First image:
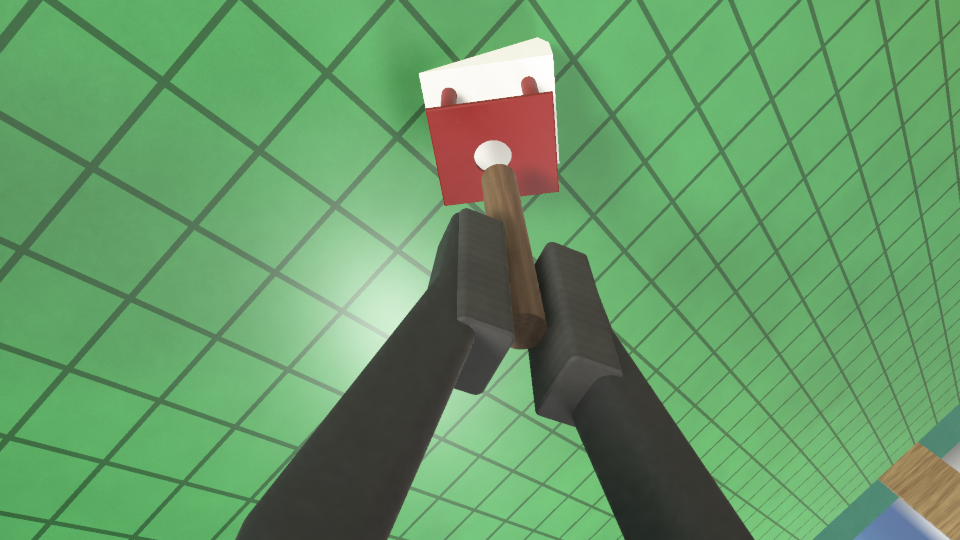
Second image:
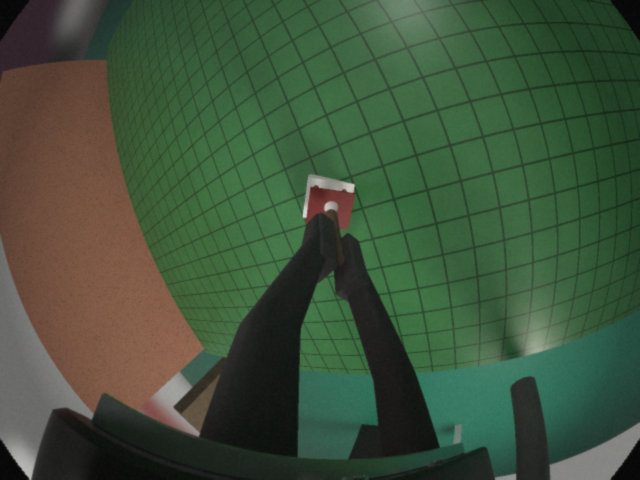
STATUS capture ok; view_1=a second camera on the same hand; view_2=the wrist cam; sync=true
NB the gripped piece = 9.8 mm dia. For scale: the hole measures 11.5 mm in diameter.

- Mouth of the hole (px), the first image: (493, 157)
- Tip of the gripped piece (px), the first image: (498, 179)
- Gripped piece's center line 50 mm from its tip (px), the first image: (516, 290)
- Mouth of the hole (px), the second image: (331, 207)
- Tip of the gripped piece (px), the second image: (331, 215)
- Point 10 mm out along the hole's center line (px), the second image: (332, 212)
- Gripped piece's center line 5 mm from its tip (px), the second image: (331, 217)
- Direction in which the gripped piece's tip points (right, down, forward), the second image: [0.01, -0.46, 0.89]
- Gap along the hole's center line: 14.9 mm
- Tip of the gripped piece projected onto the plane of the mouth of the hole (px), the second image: (329, 208)
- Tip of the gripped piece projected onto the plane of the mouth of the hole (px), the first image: (496, 154)

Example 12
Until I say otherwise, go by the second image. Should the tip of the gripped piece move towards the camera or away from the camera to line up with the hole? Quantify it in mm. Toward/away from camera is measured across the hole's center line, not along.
Towards, 0.4 mm

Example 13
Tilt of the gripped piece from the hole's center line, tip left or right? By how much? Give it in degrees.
Right, 2°

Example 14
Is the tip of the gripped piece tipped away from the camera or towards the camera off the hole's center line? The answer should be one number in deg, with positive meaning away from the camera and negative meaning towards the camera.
0

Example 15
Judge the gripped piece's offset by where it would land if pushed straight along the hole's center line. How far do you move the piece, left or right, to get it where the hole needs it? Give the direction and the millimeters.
1.4 mm right

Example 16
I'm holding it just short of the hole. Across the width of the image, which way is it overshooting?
To the left.

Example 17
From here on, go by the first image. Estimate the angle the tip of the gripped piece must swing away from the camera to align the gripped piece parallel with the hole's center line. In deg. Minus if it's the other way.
-1
